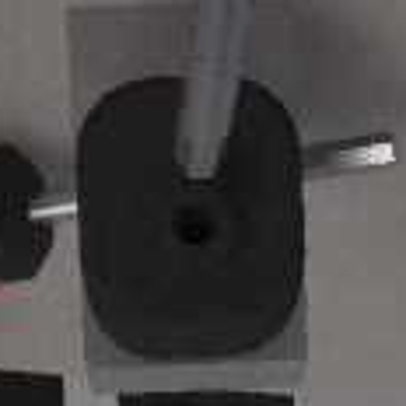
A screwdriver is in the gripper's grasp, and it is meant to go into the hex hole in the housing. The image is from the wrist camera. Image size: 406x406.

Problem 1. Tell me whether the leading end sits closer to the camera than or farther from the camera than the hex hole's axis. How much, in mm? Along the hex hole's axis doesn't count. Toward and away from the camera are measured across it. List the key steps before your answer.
Leading end at (199,156), hex hole at (195,224)
Gap along the axis ≈ 29.5 mm
Pushed straight in, it lands at (197,247)
Its miss has a component of 22.4 px closer to the camera
Scale that way ≈ 8.13 px/mm
Offset = 22.4 / 8.13 = 2.8 mm
Answer: Closer, 2.8 mm
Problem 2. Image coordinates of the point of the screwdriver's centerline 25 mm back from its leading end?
(215,48)
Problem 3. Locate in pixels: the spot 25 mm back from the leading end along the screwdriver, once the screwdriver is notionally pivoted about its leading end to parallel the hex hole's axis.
(202,49)
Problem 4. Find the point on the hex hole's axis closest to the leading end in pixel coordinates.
(196,130)
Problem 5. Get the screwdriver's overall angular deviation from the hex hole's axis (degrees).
3 degrees
